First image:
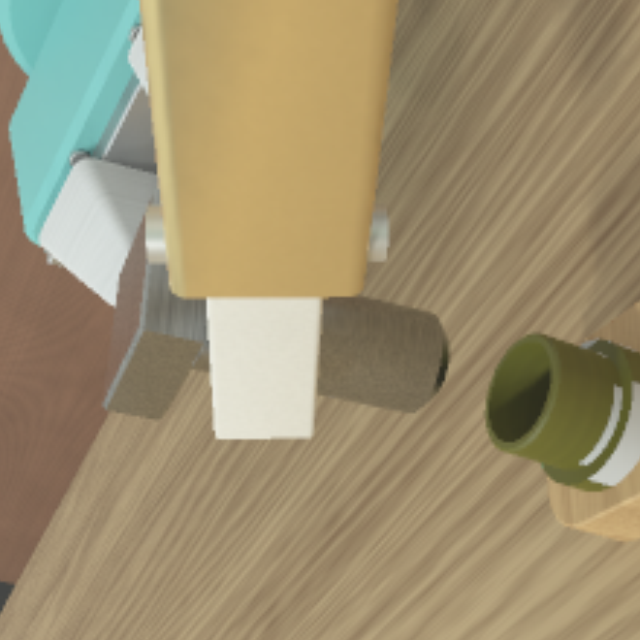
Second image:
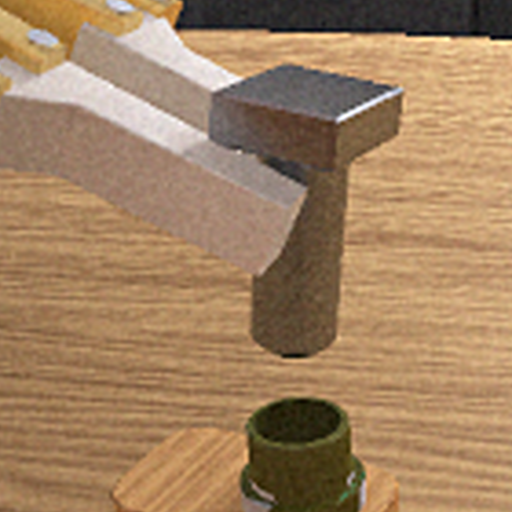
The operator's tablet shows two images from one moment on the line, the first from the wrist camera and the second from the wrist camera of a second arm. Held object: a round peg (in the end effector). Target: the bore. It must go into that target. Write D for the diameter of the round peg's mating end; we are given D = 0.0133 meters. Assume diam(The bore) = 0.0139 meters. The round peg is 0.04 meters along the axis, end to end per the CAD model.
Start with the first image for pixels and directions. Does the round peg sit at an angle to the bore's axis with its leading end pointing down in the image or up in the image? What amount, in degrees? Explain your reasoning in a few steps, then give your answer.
Leading end at [433, 365]
30 mm back along its center line: [207, 316]
If it were straight, that would be at [216, 296]
The difference has a component of 21.3 px down in the image
At about 8.4 px/mm, that's 21.3 / 8.4 = 2.5 mm
Its tail end leans asin(2.5 / 30) = 5° that way, so its leading end points up in the image
Answer: Up, 5°
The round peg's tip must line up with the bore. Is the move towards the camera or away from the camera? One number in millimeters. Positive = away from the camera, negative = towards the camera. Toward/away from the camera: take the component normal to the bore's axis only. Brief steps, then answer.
The first image: leading end at [433, 365], bore at [518, 391]
The second image: leading end at [292, 344], bore at [297, 421]
Let g be the gap along the axis, d the offset away from the first image's camera, and s the offset downward in the first image
s ≈ 0.2 mm
In the first image it looks 11.2 mm out along the axis: 0.85 g + 0.52 d = 11.2
In the second image it looks 11.6 mm out along the axis: 0.86 g - 0.46 d + 0.2 s = 11.6
Solving: g = 13.3 mm, d = -0.2 mm
Answer: +0.2
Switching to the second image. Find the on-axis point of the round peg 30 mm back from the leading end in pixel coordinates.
[304, 154]
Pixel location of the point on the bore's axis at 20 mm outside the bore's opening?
[289, 304]
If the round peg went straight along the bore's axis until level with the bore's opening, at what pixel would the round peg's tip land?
[298, 420]
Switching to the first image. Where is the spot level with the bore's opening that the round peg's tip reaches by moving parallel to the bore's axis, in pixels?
[518, 393]
